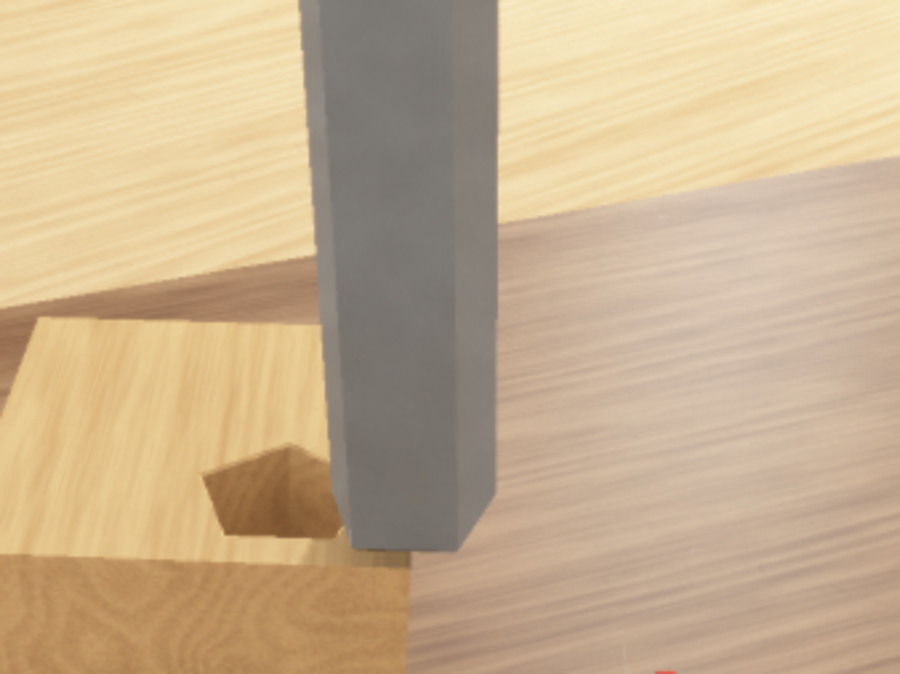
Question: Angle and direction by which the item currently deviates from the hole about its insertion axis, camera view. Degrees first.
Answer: 4.6° clockwise

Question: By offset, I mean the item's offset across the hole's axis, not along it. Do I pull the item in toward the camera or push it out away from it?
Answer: Push it out away from the camera, 8.9 mm.

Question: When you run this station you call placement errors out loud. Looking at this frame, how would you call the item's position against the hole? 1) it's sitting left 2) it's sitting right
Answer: 2

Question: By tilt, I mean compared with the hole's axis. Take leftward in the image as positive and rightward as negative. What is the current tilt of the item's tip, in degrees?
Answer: -4.2°

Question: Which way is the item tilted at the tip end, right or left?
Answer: Right
